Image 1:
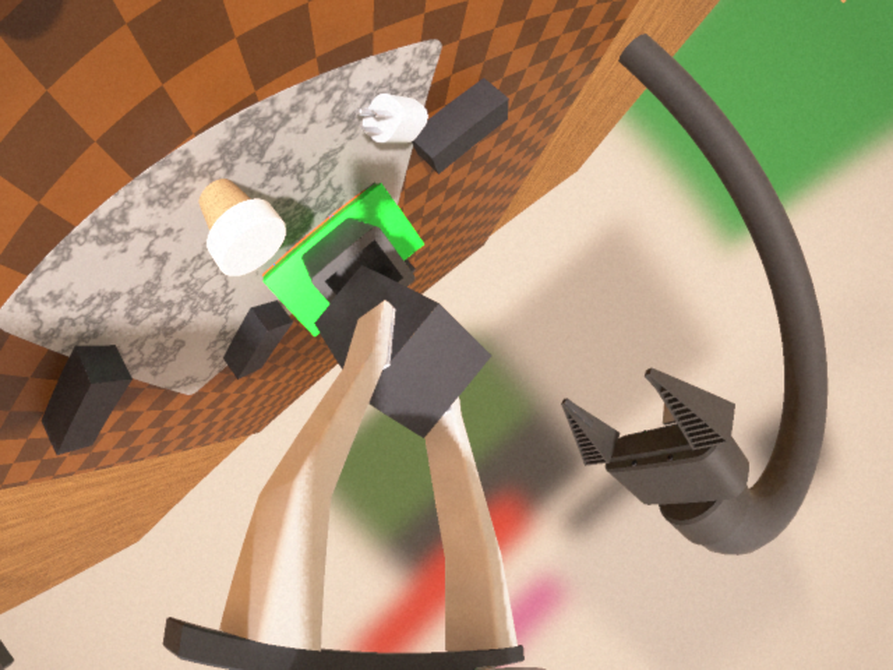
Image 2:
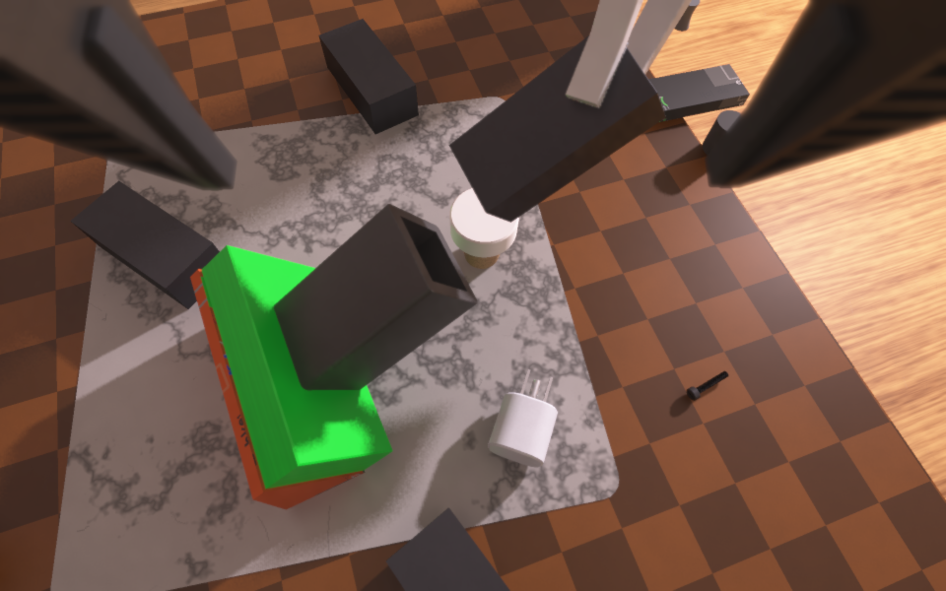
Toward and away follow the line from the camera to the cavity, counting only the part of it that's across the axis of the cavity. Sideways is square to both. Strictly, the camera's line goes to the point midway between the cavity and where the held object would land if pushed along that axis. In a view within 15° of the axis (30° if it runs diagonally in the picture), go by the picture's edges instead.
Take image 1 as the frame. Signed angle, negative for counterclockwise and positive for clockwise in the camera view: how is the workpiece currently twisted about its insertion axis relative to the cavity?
-8.9°
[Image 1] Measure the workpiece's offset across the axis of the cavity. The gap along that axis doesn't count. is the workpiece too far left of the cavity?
yes
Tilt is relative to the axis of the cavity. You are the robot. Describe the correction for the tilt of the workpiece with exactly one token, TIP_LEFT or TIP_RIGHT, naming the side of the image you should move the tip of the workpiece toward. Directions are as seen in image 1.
TIP_RIGHT
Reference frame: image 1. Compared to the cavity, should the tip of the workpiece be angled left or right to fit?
Right.
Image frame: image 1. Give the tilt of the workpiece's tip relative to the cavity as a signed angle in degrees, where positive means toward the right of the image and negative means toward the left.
-3.5°
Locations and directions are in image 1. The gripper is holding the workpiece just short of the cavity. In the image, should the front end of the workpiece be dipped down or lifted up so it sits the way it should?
up
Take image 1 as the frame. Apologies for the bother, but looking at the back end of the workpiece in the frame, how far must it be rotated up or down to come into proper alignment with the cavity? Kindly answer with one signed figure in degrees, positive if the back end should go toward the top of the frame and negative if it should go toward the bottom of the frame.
-2.4°
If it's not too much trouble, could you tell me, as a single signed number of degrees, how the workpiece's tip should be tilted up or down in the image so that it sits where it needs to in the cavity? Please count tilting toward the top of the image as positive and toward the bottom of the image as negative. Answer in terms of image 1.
+2.4°
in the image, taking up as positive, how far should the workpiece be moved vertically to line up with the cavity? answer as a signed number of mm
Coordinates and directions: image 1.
+7 mm
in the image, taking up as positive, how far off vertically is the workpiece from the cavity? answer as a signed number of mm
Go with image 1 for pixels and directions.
-7 mm
